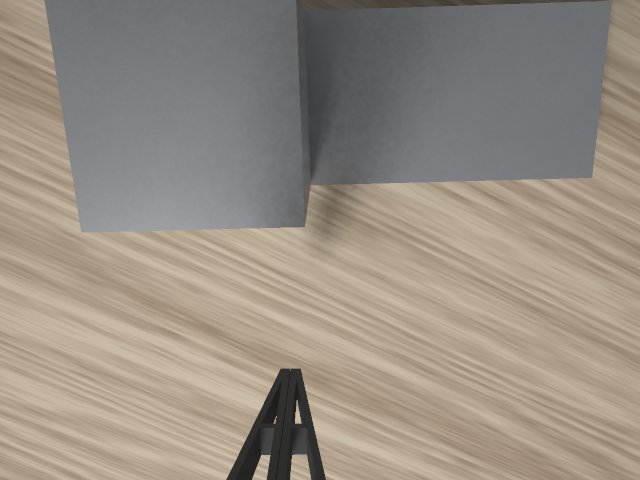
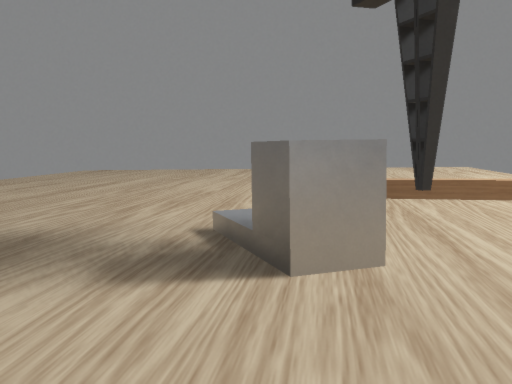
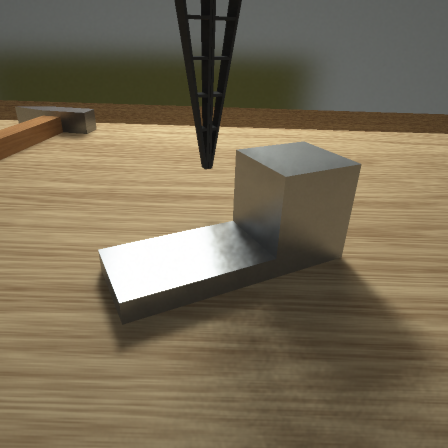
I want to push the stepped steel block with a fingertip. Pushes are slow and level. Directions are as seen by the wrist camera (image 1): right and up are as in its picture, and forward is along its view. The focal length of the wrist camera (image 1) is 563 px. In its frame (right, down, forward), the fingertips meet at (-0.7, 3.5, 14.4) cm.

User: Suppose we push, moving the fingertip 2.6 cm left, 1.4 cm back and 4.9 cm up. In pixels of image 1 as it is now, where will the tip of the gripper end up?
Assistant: (174, 181)

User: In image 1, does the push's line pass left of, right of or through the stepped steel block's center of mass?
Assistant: Left of it

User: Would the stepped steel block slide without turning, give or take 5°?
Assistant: No
